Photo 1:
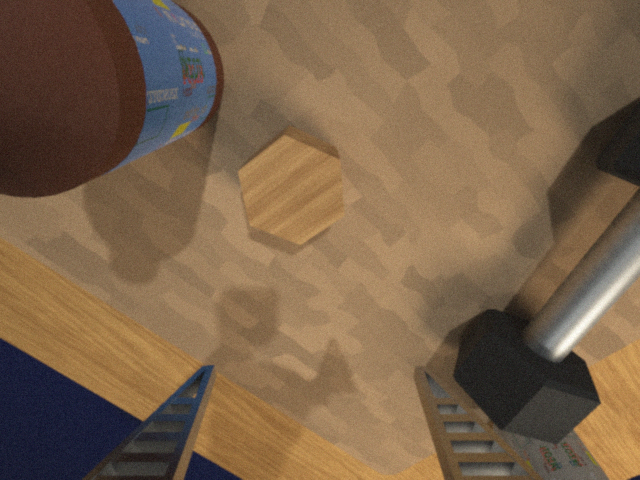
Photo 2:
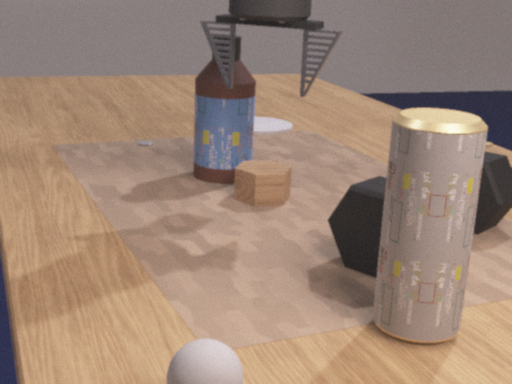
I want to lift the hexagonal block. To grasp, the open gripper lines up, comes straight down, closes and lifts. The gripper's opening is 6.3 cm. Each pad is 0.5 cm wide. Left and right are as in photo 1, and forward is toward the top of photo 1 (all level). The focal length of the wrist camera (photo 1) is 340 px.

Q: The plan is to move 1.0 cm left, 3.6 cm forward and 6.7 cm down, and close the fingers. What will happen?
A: The fingers miss it, and close on air.

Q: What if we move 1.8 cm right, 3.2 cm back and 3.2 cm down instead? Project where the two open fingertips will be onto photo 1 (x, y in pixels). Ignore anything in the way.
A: (286, 366) and (427, 366)

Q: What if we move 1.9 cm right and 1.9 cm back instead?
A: (278, 411) and (462, 411)

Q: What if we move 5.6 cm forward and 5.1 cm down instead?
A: (231, 156) and (397, 157)

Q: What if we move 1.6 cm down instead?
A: (227, 336) and (403, 337)
